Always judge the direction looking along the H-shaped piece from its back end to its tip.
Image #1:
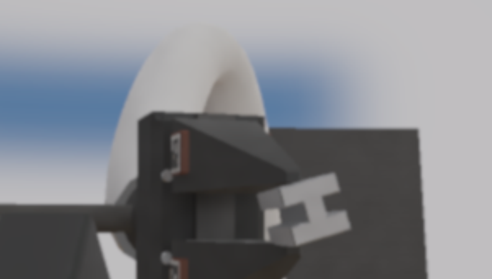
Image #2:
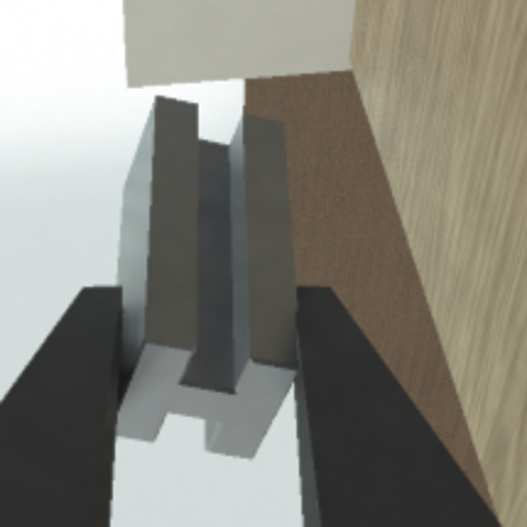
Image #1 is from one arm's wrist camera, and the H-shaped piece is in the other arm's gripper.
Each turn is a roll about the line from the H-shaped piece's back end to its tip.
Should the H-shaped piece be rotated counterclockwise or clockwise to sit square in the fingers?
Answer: Counterclockwise
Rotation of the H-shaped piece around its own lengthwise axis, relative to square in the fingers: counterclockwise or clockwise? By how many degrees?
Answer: 16 degrees clockwise
